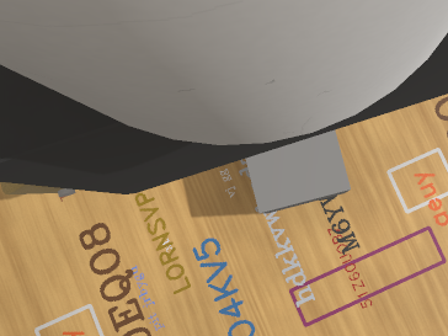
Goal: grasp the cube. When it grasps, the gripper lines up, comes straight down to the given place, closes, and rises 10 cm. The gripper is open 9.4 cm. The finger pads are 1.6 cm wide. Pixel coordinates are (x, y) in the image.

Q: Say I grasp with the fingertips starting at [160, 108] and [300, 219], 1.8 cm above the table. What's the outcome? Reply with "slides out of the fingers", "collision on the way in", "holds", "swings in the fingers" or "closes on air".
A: slides out of the fingers
